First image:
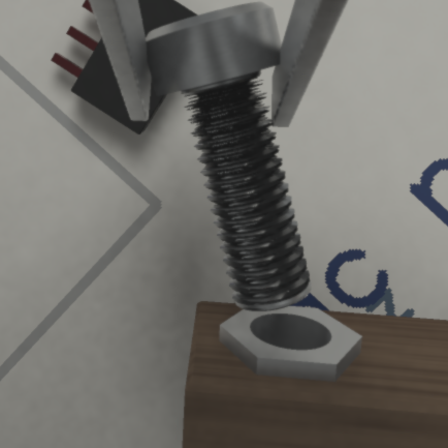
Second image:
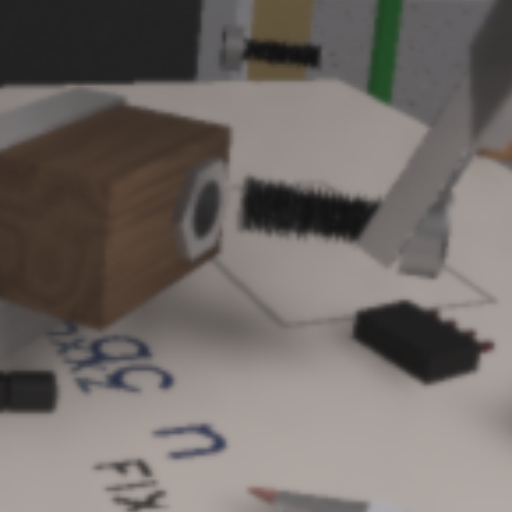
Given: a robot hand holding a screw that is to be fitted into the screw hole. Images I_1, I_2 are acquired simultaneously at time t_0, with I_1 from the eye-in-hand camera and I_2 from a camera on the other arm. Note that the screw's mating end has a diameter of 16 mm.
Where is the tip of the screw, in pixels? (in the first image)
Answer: (273, 294)
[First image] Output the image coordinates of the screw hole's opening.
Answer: (290, 330)
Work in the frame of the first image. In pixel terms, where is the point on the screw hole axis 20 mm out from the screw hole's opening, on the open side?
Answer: (297, 234)
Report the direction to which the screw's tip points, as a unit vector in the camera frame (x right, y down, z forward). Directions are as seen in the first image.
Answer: [0.25, 0.96, 0.12]
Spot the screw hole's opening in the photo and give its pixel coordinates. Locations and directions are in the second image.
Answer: (206, 209)
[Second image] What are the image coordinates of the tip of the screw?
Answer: (242, 203)
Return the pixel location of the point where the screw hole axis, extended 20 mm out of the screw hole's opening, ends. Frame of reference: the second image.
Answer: (275, 227)
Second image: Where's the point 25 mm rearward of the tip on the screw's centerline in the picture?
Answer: (336, 216)
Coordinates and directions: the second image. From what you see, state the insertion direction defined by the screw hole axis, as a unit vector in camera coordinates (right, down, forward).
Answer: [-0.85, -0.22, 0.47]
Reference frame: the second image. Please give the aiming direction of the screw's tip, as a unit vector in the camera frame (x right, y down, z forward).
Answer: [-0.97, -0.14, 0.22]
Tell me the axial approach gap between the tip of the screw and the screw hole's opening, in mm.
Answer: 8 mm
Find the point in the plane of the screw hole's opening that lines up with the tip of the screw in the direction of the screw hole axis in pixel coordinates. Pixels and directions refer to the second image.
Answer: (214, 196)
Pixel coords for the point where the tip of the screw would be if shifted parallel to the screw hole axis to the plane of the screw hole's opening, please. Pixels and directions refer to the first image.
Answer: (270, 334)
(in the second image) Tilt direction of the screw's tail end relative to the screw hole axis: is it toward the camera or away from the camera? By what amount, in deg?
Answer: Away, 16°
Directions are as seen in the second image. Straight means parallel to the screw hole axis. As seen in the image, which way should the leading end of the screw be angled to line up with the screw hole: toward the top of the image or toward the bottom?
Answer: top
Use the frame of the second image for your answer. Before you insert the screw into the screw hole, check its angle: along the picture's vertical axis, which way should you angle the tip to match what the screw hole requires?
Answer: Up
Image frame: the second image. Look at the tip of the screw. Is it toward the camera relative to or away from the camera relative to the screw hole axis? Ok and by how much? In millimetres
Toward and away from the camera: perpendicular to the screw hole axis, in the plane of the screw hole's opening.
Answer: Away, 3 mm
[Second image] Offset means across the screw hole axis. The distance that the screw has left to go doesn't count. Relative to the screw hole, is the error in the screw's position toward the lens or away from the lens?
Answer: Away from the lens
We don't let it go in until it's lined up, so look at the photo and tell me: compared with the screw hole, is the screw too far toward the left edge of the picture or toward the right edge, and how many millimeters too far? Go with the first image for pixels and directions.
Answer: Toward the left edge, 4 mm
